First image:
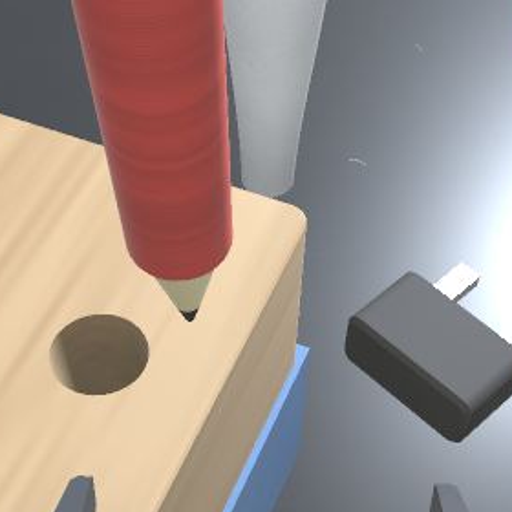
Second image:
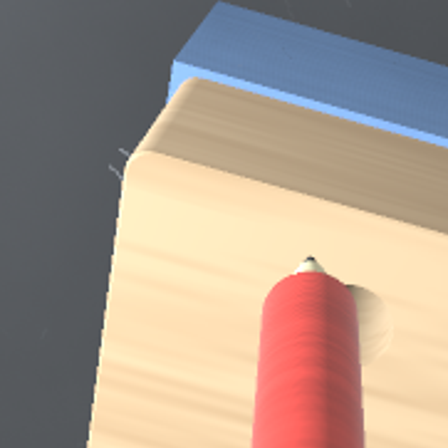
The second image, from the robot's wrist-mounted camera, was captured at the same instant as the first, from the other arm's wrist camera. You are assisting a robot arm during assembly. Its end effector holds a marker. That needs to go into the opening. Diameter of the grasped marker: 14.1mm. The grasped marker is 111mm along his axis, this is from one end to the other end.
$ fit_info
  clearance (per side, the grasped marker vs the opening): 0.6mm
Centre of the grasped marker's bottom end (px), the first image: (190, 317)
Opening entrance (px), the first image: (99, 353)
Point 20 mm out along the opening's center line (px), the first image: (78, 263)
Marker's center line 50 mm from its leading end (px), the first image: (154, 46)
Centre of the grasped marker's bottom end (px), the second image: (310, 260)
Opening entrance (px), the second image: (347, 327)
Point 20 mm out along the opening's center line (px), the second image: (333, 385)
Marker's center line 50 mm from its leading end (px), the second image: (308, 422)
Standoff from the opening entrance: 4.4 mm
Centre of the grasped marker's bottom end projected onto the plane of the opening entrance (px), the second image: (313, 249)
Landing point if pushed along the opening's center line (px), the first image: (191, 335)

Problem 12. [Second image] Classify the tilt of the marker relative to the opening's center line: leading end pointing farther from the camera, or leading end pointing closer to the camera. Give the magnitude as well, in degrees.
Farther, 1.9°

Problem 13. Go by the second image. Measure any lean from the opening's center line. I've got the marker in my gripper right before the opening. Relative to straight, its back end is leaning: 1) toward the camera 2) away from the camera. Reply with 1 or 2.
1

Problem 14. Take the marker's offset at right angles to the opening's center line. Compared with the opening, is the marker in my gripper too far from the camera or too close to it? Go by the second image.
It's too close to the camera.

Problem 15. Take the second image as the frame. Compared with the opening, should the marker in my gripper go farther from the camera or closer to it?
It should go farther from the camera.

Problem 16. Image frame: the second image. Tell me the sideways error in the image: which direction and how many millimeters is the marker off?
Left, 8.7 mm

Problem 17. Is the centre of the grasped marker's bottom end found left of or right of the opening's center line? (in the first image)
Right

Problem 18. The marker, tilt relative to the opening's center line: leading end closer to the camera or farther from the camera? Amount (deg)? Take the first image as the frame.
Farther, 6.8°

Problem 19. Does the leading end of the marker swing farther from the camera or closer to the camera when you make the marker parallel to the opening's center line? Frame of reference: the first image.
Closer

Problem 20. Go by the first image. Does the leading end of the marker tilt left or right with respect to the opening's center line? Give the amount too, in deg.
Right, 2.2°

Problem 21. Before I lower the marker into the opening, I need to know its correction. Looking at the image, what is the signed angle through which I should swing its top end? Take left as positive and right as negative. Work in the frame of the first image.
-2.2°
